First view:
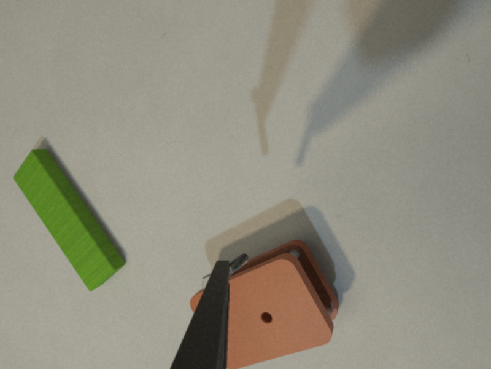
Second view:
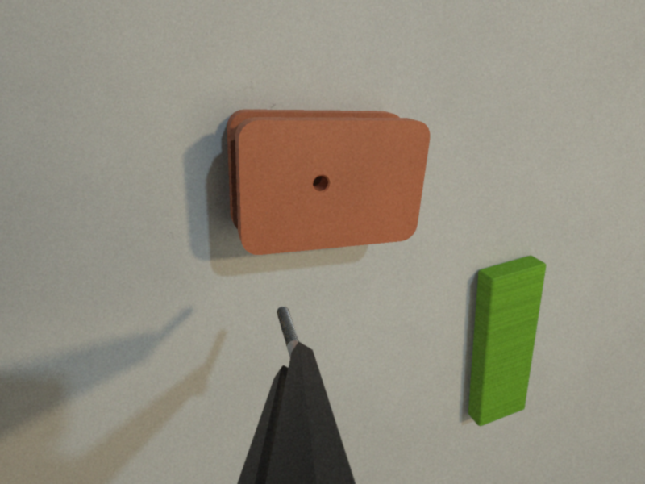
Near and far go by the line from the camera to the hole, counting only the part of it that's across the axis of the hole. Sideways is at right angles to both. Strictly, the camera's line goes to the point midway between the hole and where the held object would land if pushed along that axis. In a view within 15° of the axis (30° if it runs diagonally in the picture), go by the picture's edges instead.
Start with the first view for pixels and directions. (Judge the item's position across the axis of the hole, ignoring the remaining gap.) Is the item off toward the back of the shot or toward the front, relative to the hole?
Toward the front
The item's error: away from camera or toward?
Toward the camera.
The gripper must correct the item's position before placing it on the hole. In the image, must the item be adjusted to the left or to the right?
To the right
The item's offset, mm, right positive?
-23.7 mm
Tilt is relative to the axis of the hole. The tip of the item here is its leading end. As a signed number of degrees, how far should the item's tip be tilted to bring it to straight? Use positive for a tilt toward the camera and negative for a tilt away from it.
+5°
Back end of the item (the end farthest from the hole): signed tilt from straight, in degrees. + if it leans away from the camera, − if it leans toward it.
-5°
